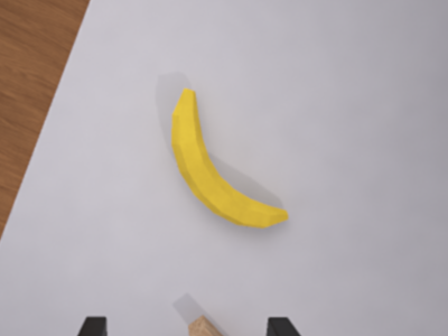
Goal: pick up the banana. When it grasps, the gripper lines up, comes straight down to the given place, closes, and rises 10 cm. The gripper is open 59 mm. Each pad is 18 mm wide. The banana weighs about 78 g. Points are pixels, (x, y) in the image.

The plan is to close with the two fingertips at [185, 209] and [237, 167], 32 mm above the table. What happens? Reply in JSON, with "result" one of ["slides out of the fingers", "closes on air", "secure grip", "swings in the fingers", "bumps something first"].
{"result": "closes on air"}
